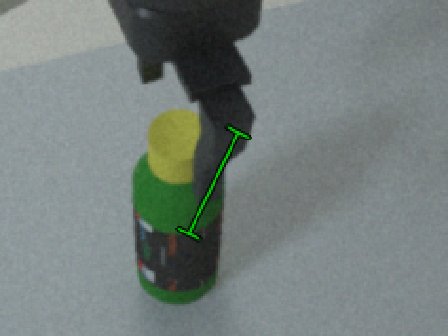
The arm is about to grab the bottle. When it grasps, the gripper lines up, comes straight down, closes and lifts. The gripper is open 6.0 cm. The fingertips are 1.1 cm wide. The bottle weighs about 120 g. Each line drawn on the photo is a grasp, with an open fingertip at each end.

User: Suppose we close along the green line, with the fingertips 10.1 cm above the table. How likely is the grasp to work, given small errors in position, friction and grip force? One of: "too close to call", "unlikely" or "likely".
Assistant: unlikely
